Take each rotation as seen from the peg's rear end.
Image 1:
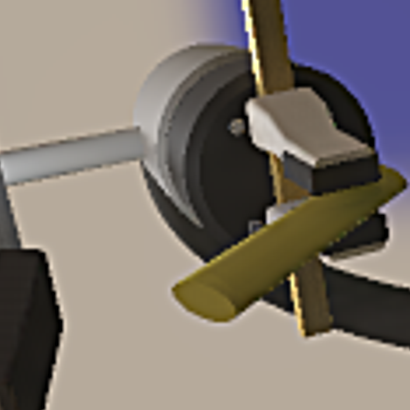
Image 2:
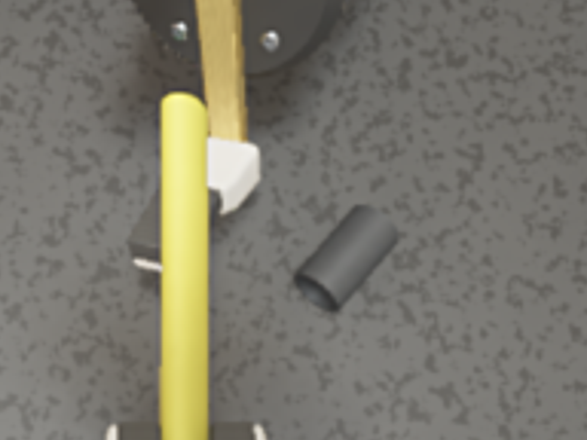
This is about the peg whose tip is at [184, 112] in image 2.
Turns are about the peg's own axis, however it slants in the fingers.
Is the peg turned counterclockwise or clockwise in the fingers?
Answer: Counterclockwise

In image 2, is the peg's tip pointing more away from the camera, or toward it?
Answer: Away
